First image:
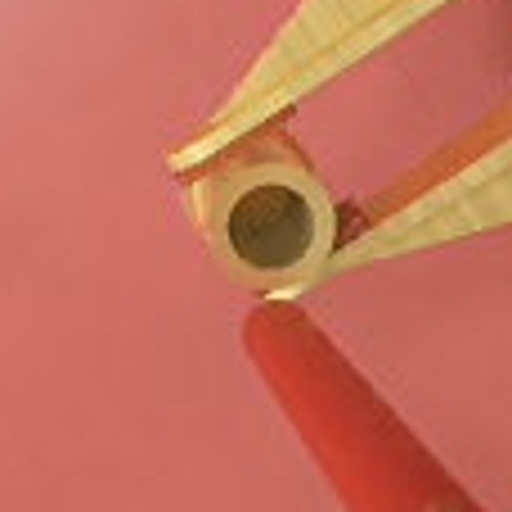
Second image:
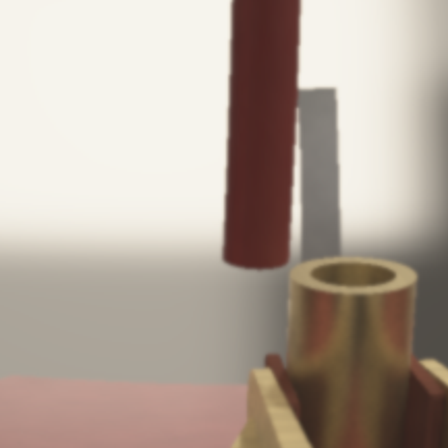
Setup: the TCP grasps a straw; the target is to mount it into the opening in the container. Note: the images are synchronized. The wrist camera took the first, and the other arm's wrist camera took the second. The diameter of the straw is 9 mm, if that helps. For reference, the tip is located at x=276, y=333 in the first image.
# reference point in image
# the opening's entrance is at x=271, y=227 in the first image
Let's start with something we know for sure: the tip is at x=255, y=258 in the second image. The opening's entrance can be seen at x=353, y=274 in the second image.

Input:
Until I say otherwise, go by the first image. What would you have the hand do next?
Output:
Tilt the straw's back end 2.8 degrees down in the image, pivoting on its tip. Move the straw 0.7 mm left and 13.6 mm up in the image. Then slide it straight in.
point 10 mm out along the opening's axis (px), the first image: x=279, y=241
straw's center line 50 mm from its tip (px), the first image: x=341, y=419
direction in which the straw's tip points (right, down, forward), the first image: [-0.07, 0.07, 1.00]
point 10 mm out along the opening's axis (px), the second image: x=356, y=197
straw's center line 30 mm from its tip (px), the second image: x=265, y=32
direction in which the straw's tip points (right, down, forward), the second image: [-0.02, 1.00, 0.09]
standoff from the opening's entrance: 0.4 mm
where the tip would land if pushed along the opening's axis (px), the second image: x=255, y=261
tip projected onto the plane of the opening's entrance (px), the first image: x=276, y=332

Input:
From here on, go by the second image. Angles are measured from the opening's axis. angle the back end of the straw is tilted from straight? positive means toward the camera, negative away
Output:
+2.9°

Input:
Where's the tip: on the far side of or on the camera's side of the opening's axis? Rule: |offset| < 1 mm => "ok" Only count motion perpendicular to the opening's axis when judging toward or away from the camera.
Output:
far side
